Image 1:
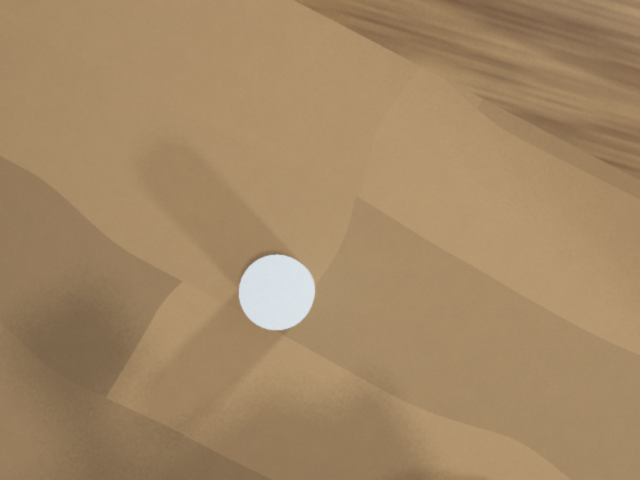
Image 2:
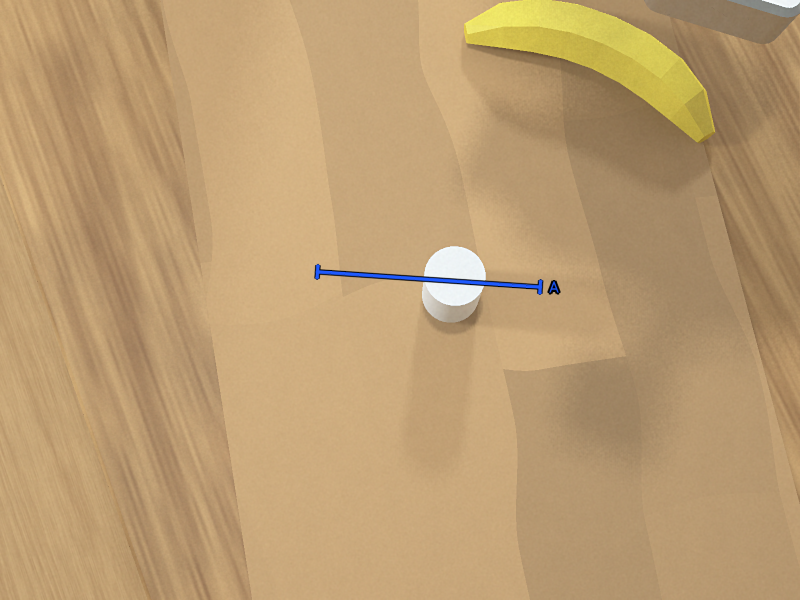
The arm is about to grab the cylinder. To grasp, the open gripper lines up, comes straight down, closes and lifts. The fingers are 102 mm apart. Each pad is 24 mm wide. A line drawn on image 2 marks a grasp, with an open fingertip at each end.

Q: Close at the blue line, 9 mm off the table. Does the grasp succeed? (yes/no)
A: yes
